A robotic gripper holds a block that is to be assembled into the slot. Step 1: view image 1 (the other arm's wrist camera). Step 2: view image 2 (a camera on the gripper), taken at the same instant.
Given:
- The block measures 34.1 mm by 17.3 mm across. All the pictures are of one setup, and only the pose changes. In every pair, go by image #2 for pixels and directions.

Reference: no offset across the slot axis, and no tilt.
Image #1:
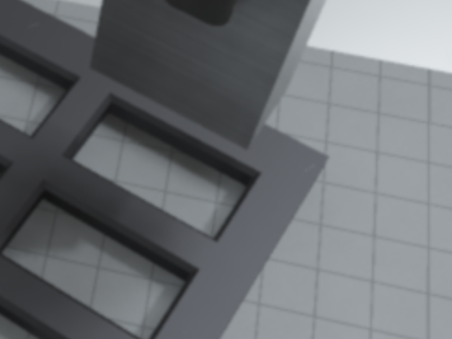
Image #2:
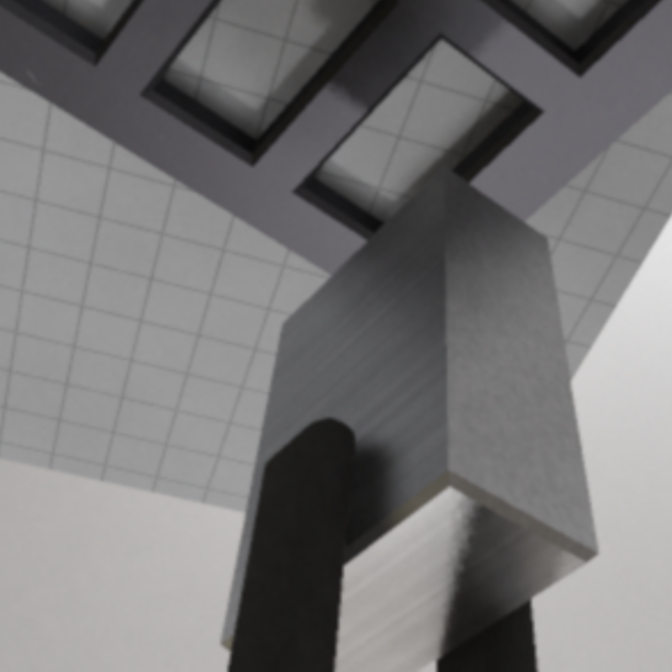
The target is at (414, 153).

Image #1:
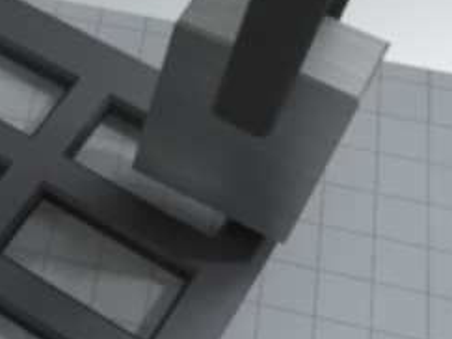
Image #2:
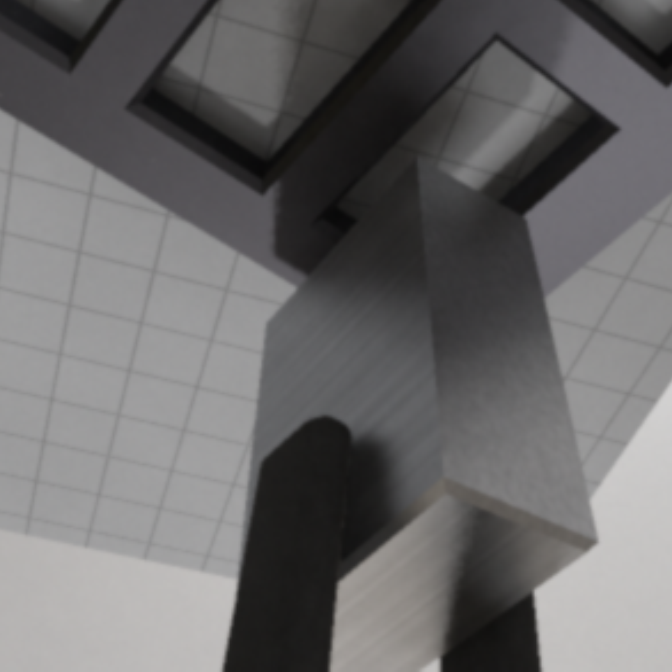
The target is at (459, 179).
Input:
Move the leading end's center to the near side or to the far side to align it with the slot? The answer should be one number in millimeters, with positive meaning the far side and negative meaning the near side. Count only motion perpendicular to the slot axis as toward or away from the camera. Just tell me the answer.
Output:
-10.1
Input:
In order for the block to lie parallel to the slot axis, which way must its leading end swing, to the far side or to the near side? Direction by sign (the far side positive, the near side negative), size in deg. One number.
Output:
+3
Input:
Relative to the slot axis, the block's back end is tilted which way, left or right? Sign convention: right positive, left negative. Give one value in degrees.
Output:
+4
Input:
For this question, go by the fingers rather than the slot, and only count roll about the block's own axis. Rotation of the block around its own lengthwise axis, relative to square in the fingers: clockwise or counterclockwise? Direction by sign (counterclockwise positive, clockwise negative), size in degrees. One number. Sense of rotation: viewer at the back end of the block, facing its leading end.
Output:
+3
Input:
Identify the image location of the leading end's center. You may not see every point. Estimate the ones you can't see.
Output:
(391, 268)
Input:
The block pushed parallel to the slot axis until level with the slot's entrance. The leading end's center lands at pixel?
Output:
(393, 238)

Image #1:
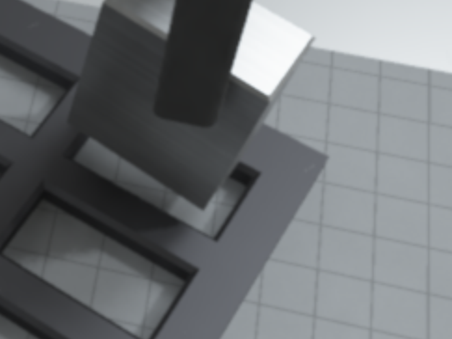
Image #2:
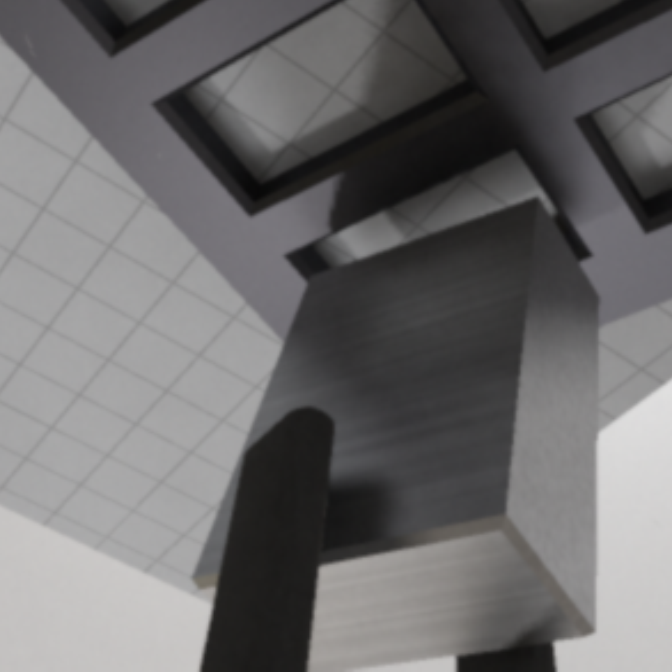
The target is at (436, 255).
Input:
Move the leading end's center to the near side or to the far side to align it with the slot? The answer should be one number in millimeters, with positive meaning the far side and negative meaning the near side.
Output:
+1.8
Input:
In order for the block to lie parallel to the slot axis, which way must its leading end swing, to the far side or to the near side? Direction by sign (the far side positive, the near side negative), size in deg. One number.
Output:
+1
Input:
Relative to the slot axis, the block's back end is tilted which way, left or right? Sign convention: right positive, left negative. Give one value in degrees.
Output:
-6
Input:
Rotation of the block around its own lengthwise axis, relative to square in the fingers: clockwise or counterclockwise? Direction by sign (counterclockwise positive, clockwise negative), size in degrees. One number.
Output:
-20
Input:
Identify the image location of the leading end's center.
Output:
(451, 281)
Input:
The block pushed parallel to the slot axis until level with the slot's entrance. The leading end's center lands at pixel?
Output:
(453, 246)

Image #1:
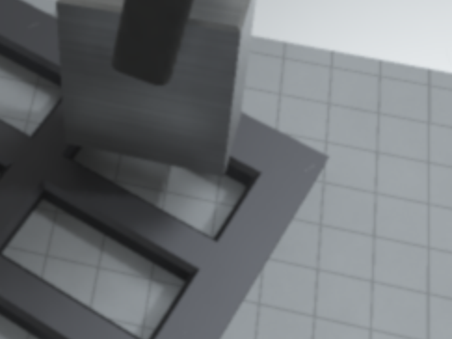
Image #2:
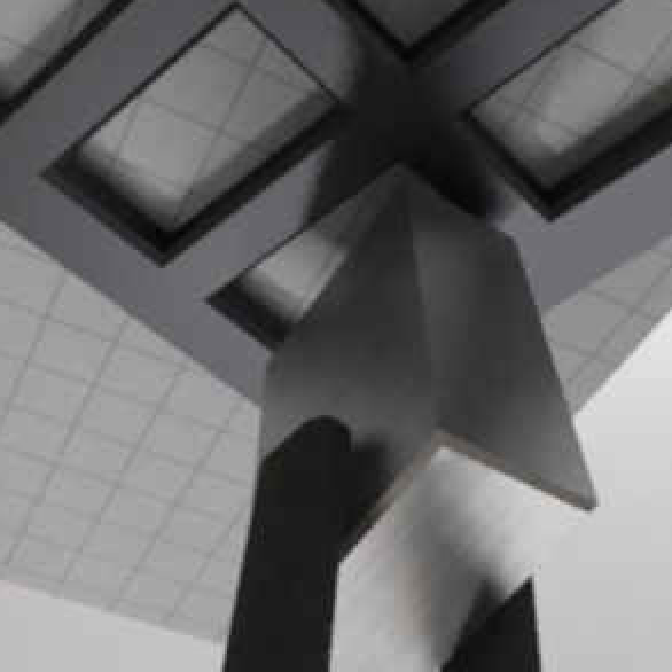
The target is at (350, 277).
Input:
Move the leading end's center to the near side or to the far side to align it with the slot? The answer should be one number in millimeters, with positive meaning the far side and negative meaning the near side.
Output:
+1.4
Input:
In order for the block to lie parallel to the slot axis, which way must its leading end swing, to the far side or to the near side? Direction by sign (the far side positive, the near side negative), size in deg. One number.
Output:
-7
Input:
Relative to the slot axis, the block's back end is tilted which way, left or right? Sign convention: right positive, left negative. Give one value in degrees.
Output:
+5
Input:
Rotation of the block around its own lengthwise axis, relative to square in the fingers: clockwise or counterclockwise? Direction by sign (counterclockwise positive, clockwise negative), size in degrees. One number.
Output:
+5
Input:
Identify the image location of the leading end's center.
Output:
(387, 299)
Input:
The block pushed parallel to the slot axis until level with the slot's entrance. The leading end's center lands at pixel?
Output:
(388, 272)

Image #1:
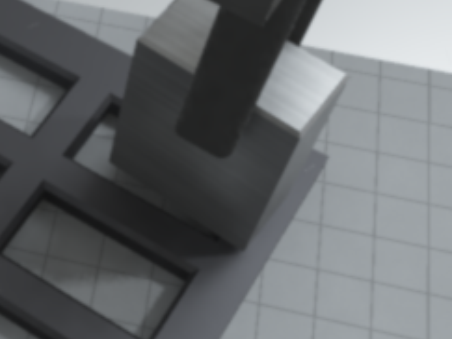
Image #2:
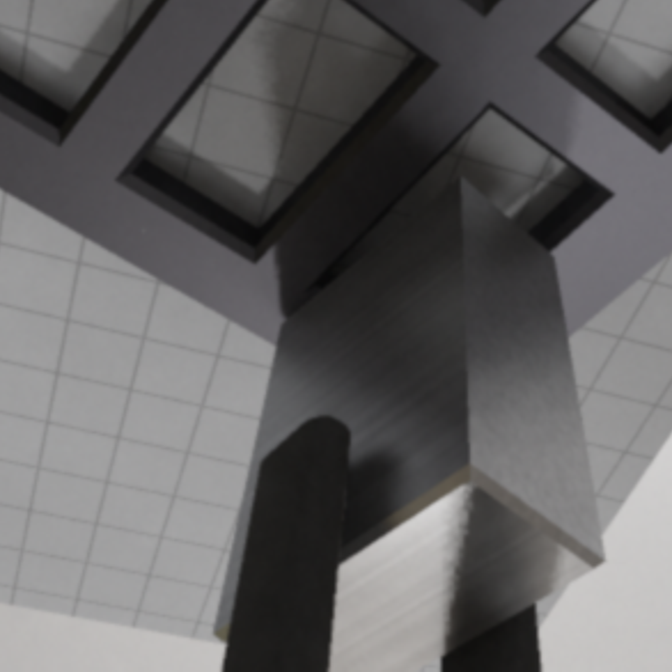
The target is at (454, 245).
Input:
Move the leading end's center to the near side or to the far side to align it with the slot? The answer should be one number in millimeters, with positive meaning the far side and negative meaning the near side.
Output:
-6.3
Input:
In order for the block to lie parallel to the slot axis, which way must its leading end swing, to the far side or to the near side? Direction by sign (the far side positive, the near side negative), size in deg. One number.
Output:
-1
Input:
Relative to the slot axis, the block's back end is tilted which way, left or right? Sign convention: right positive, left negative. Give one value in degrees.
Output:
-2
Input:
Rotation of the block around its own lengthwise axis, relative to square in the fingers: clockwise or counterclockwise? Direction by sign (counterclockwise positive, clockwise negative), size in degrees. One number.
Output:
-5
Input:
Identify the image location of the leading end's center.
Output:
(414, 287)
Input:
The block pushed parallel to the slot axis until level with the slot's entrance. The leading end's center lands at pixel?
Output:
(414, 284)

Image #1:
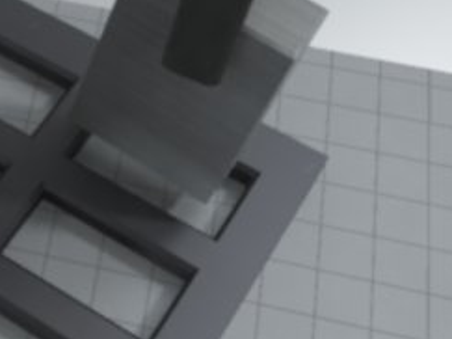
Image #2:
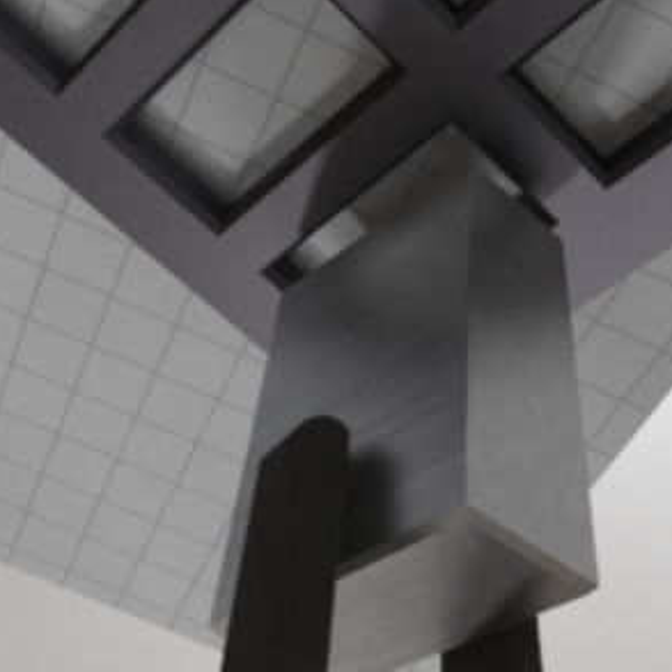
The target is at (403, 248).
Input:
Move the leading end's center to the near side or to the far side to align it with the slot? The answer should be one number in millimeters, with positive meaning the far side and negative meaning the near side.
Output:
+2.6
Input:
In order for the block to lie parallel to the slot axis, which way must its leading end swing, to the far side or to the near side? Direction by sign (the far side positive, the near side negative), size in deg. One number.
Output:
+10
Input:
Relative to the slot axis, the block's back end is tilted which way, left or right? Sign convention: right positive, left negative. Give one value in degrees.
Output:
+5
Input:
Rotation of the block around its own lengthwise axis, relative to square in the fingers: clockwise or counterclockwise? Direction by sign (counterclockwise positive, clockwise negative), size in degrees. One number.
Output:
-6
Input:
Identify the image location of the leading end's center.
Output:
(417, 262)
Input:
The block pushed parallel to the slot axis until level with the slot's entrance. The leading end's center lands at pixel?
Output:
(422, 236)
